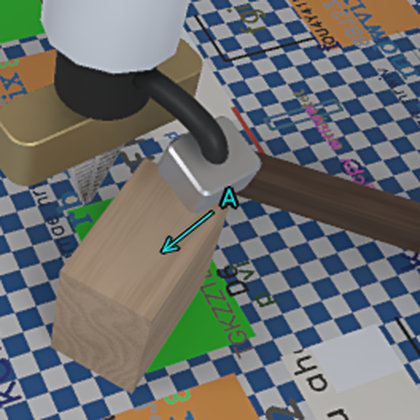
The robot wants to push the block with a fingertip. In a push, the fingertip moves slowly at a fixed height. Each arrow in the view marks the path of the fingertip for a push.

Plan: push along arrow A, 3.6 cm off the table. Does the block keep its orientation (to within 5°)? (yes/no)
yes
